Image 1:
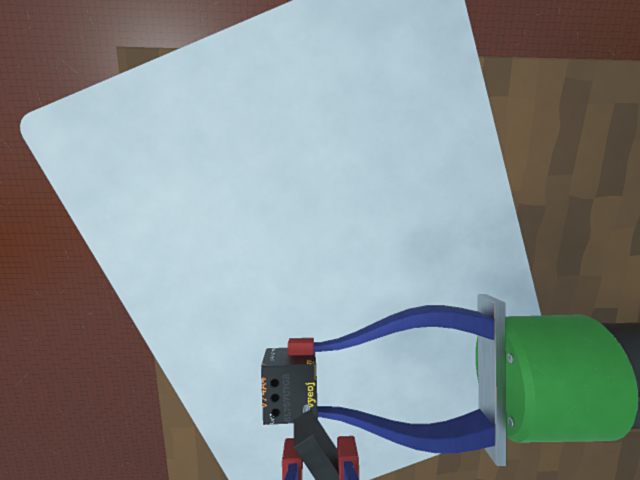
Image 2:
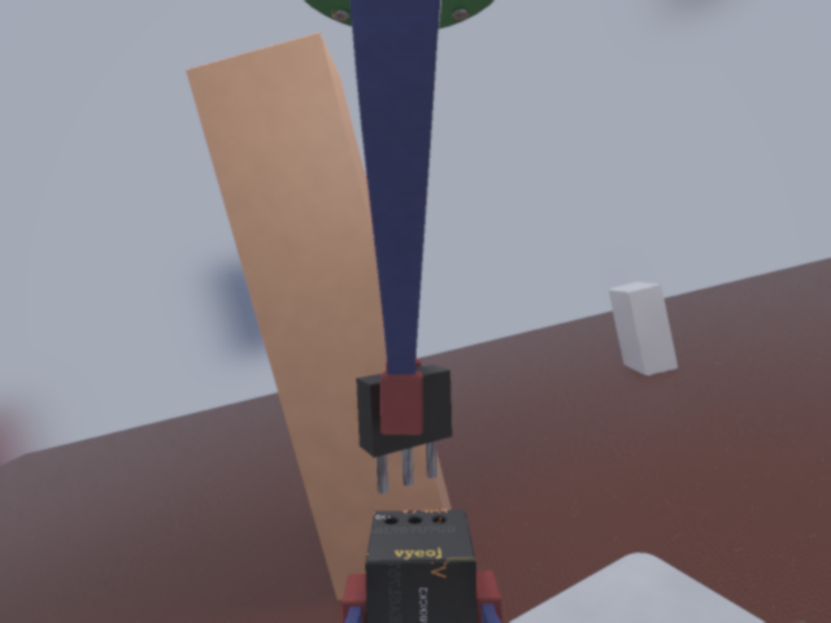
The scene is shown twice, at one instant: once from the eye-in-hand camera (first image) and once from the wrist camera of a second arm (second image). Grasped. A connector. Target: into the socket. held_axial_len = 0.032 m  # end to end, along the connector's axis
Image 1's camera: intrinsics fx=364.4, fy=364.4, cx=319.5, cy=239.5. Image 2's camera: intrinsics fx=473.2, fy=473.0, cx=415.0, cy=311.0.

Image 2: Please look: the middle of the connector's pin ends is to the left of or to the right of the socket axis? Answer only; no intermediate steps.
Left
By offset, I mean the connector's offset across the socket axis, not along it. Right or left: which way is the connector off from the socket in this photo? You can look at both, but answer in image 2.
It's off to the left.
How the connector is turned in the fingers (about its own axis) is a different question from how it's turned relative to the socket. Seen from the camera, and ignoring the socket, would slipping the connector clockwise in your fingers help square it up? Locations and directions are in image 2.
Yes
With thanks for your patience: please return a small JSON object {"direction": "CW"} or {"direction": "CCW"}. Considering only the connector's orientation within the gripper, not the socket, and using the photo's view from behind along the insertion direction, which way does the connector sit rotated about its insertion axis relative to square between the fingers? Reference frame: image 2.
{"direction": "CCW"}
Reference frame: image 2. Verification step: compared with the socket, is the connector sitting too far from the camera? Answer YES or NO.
NO
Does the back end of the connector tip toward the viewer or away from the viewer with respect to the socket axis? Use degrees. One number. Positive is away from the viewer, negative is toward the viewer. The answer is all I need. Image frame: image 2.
-2
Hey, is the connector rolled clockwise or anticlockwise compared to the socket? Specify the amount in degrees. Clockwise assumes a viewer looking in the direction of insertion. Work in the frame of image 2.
30 deg anticlockwise
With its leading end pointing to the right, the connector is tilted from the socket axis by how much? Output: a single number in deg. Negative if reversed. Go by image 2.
+1
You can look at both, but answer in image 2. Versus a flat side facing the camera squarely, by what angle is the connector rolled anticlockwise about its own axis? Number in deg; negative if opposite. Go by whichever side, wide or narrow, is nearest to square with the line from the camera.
+29
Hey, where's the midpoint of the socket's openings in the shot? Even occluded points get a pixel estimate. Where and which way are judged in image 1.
(275, 398)
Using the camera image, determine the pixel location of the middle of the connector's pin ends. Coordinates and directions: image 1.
(315, 421)
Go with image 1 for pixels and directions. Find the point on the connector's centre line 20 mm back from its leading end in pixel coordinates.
(318, 448)
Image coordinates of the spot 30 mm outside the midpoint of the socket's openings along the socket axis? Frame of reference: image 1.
(270, 430)
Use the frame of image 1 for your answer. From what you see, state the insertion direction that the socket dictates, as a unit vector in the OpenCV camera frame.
[-0.05, -0.04, 1.00]
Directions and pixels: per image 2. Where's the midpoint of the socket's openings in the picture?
(415, 519)
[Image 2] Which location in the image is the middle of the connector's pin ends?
(408, 483)
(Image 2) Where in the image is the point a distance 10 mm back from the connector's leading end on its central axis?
(407, 449)
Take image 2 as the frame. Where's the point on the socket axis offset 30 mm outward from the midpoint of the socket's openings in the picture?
(413, 431)
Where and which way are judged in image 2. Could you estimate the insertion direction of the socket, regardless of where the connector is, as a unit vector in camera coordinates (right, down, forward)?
[0.02, 1.00, 0.09]
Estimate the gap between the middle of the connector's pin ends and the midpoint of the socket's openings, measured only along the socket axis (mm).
22.1
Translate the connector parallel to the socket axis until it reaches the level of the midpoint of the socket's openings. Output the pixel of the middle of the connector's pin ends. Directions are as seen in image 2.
(410, 557)
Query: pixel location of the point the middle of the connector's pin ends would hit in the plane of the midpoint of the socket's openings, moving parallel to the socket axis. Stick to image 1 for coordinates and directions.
(314, 399)
